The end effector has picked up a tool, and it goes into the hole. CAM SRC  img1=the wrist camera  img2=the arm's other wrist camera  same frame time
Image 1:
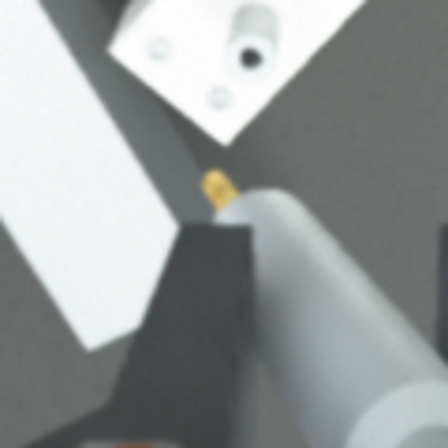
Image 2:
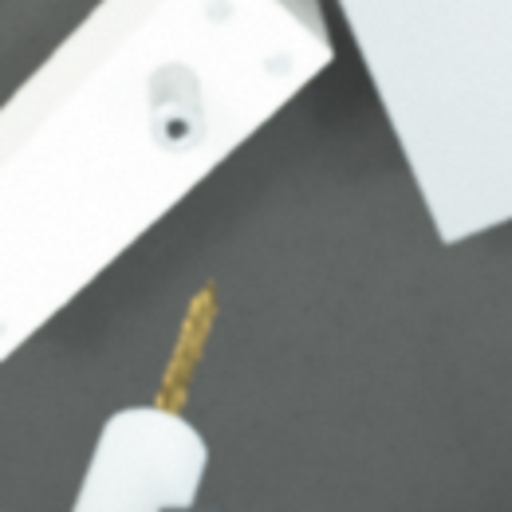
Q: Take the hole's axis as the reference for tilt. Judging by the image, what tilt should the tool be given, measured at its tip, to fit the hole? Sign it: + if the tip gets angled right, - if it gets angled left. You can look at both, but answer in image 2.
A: -18.9°
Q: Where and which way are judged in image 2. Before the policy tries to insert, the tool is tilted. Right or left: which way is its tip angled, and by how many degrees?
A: Right, 18.9 degrees
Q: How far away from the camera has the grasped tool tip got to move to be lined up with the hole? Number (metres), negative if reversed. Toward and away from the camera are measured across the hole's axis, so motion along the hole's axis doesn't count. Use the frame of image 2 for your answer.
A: -0.0006
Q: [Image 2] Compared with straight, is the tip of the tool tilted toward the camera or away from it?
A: The tip is tilted 8.4° toward the camera.
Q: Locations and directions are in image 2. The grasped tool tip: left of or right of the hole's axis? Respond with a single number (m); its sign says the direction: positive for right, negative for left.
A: 0.0024
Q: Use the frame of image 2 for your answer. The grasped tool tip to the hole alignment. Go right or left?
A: Left
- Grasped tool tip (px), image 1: (208, 174)
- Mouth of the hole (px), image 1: (250, 59)
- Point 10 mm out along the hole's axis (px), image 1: (244, 88)
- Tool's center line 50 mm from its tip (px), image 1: (334, 346)
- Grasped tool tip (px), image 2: (212, 282)
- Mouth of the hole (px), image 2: (177, 131)
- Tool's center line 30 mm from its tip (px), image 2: (143, 477)
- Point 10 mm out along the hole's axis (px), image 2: (181, 170)
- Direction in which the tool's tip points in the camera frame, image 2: [0.30, -0.78, 0.55]
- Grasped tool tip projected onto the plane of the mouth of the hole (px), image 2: (195, 133)
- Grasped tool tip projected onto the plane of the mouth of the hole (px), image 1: (232, 57)
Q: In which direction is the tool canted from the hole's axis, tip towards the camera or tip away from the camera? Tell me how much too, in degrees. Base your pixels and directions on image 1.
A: Away, 14.3 deg
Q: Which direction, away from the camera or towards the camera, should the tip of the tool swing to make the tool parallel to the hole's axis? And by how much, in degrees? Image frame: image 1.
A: Towards, 14.3 deg
